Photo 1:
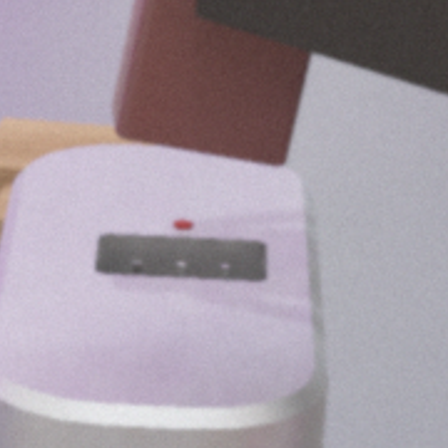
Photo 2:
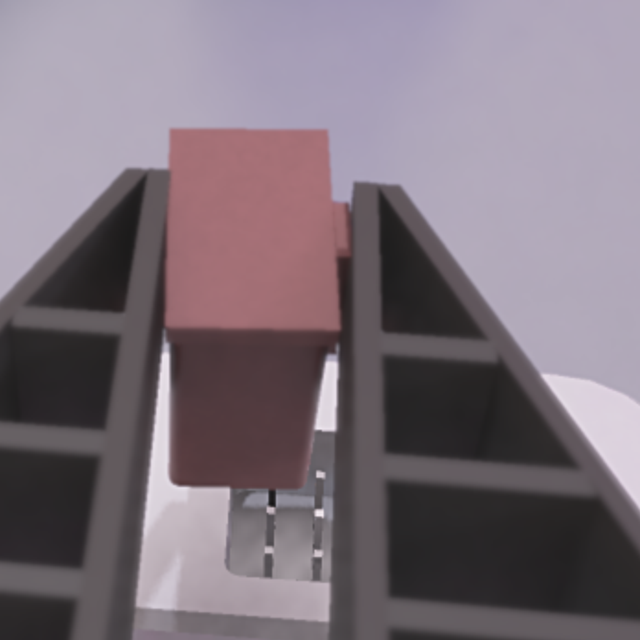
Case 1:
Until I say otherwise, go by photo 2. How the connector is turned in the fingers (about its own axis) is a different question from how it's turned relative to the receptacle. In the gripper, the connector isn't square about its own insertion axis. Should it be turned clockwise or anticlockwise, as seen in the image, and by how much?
clockwise, 4°

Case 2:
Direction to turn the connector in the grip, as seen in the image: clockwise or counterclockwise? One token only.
clockwise

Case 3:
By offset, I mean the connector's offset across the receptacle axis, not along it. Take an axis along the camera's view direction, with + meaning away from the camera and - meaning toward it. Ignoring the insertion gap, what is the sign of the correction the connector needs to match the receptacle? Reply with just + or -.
+

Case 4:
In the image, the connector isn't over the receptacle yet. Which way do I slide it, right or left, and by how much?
Right, 5.2 mm

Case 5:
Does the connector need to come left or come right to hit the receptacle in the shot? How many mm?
Right, 5.2 mm

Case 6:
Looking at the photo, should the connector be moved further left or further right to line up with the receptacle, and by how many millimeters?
Further right, 5.2 mm

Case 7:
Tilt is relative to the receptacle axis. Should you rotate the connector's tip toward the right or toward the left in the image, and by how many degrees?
Toward the right, 2°

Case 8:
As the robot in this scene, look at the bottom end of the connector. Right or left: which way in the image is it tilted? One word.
left

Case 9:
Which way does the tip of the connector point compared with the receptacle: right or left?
Left

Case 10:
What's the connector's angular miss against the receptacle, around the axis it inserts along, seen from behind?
4 degrees counterclockwise

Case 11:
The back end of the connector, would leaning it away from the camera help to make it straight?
Yes

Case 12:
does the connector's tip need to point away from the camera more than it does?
no
